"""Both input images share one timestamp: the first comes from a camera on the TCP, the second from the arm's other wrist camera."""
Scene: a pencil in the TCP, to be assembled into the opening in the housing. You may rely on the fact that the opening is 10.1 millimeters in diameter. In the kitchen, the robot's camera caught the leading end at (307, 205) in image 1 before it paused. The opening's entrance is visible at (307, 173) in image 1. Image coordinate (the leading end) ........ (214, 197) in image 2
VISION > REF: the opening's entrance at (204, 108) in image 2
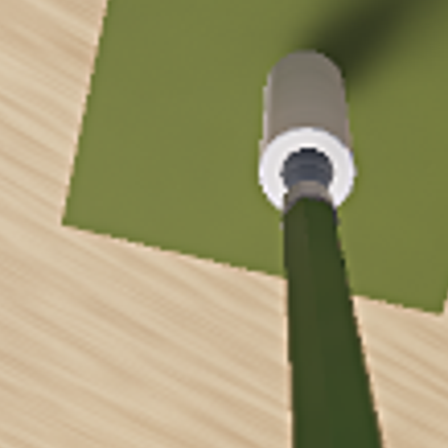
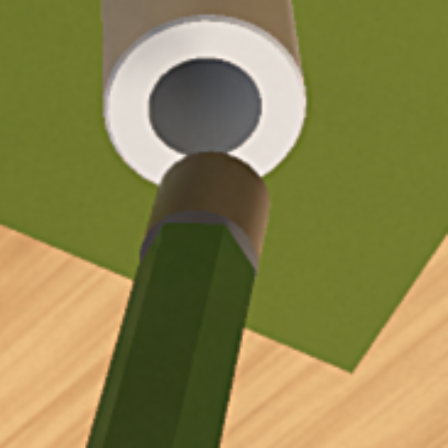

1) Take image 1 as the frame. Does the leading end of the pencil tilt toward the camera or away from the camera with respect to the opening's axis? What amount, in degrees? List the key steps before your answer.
Leading end at (307, 205)
50 mm back along its center line: (319, 294)
If it were straight, that would be at (311, 350)
The difference has a component of 53.4 px toward the camera
At about 6.47 px/mm, that's 53.4 / 6.47 = 8.3 mm
Its rear end leans asin(8.3 / 50) = 10° that way, so its leading end points away from the camera
Final answer: Away, 10°
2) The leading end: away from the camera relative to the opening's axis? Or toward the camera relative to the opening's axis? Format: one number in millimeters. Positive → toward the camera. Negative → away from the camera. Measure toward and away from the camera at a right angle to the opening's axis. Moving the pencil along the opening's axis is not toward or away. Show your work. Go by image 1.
Image 1: leading end at (307, 205), opening at (307, 173)
Image 2: leading end at (214, 197), opening at (204, 108)
Let g be the gap along the axis, d the offset away from image 1's camera, and s the offset to the right in image 1
s ≈ -0.1 mm
In image 1 it looks 5.7 mm out along the axis: 0.37 g + 0.93 d = 5.7
In image 2 it looks 7.4 mm out along the axis: 0.48 g + 0.24 d - 0.84 s = 7.4
Solving: g = 15.2 mm, d = 0.1 mm
Final answer: -0.1
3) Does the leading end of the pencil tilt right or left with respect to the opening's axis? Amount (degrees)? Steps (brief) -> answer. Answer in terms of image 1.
Leading end at (307, 205)
50 mm back along its center line: (319, 294)
If it were straight, that would be at (311, 350)
The difference has a component of 9.5 px right
At about 7.4 px/mm, that's 9.5 / 7.4 = 1.3 mm
Its rear end leans asin(1.3 / 50) = 1° that way, so its leading end points left
Final answer: Left, 1°
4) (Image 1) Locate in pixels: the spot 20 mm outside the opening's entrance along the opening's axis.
(308, 216)
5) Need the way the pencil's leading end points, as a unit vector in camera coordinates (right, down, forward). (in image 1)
[-0.02, -0.27, 0.96]
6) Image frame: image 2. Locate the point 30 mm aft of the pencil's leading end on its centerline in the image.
(168, 384)
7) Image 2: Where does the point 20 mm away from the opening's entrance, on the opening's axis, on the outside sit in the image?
(214, 226)
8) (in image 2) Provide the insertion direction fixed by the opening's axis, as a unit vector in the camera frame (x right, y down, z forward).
[0.00, -0.57, 0.82]
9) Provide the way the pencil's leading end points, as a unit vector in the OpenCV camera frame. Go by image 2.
[0.16, -0.52, 0.84]
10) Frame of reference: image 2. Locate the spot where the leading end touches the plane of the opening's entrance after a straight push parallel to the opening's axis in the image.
(206, 109)
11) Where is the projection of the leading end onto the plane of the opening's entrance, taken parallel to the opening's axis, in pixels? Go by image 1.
(306, 174)
